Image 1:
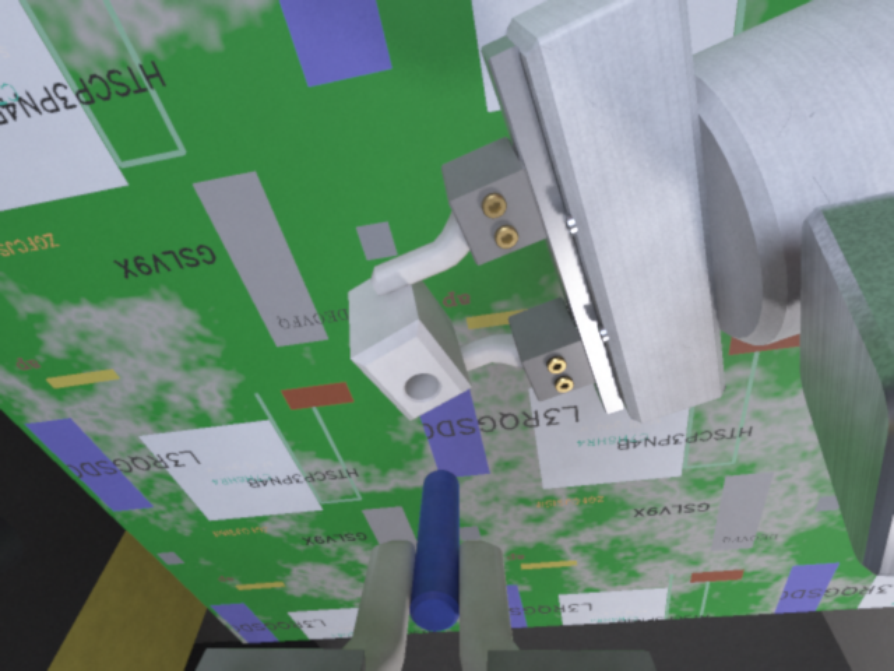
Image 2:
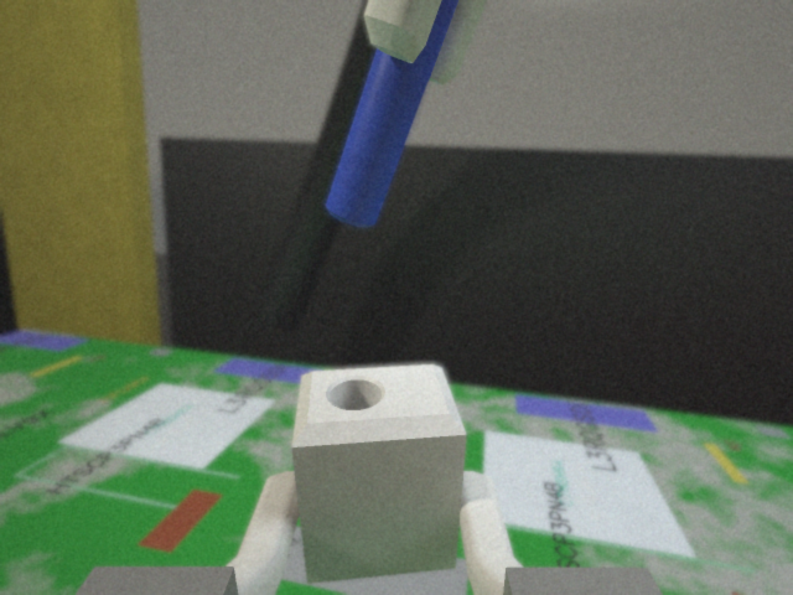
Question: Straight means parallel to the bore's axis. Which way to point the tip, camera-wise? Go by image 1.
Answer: Toward the camera.
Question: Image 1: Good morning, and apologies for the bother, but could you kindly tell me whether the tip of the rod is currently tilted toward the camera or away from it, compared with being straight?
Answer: Away
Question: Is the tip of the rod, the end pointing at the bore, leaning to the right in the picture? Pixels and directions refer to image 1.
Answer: Yes
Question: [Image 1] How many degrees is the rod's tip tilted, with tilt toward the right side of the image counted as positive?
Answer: 8°
